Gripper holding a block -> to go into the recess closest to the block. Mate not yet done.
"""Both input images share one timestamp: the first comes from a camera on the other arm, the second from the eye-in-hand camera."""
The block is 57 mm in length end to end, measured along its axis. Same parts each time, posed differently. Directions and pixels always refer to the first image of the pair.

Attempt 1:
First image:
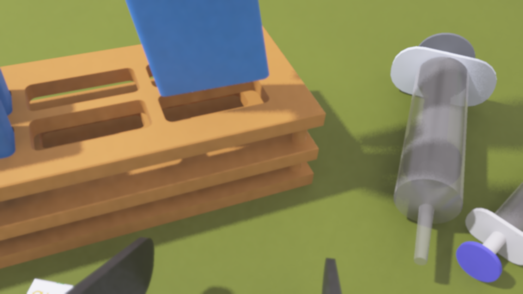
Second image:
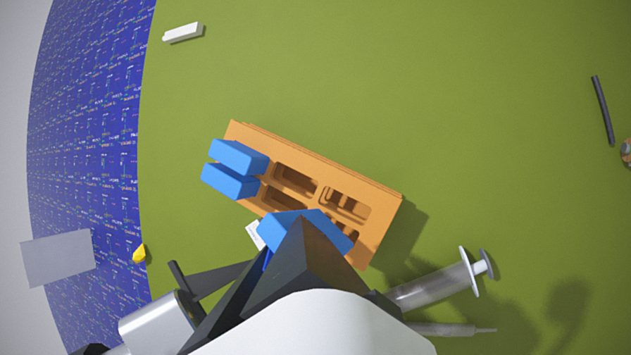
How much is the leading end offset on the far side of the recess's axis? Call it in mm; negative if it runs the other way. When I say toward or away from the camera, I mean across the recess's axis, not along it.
0
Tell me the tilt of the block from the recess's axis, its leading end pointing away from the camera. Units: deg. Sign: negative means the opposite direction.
1
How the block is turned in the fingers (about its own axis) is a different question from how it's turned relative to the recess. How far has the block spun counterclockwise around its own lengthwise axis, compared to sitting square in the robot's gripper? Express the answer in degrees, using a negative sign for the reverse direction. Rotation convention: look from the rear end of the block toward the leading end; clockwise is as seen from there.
9
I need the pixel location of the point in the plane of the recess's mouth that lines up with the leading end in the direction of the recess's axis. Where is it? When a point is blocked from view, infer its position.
[214, 98]
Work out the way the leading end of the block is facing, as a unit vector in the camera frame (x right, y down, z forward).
[0.13, 0.68, 0.72]

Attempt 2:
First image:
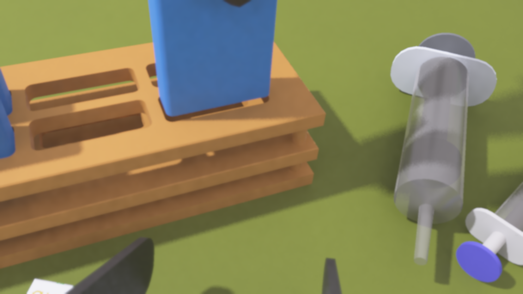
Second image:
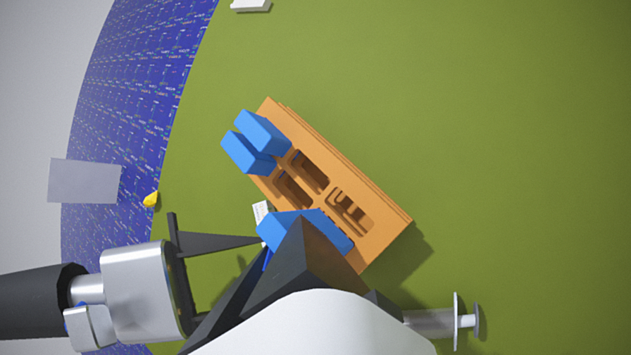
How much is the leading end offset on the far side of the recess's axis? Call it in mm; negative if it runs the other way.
0
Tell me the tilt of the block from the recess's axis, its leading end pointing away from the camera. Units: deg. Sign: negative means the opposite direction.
0
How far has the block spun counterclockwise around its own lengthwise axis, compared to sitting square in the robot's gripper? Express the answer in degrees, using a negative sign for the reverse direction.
8
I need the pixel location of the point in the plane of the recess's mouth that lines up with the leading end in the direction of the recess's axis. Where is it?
[214, 98]
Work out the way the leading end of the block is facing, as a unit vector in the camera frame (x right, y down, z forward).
[-0.06, 0.70, 0.71]
